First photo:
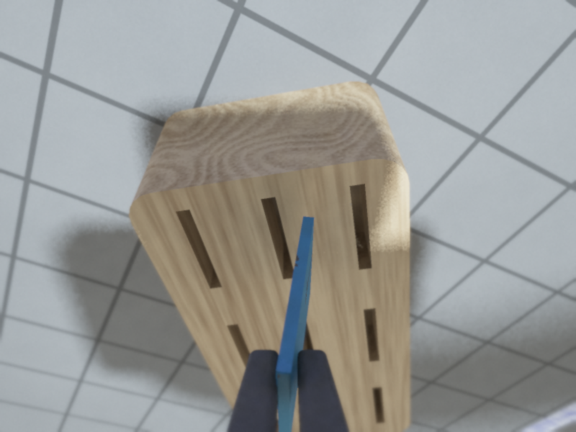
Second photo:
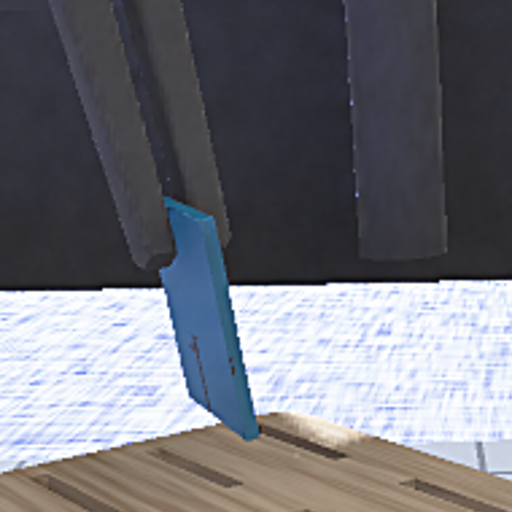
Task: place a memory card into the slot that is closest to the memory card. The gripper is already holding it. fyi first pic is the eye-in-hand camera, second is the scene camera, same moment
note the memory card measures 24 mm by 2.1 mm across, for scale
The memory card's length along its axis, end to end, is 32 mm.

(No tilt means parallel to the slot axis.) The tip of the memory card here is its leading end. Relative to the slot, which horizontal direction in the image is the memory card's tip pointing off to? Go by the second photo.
Right
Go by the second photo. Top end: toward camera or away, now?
toward
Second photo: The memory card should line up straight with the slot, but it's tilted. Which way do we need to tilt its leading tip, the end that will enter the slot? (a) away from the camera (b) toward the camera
b
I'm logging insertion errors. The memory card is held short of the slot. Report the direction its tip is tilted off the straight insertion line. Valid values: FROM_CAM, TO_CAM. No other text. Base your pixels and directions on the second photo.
FROM_CAM
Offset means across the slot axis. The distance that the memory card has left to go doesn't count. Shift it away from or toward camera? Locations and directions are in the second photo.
Toward
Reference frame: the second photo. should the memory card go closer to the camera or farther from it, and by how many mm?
closer to the camera, 3.1 mm
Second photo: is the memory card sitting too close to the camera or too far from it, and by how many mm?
too far from the camera, 3.1 mm
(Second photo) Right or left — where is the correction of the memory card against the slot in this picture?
Left
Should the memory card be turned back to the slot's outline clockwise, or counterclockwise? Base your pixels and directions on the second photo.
counterclockwise
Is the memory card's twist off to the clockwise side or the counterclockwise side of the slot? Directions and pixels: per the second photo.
clockwise
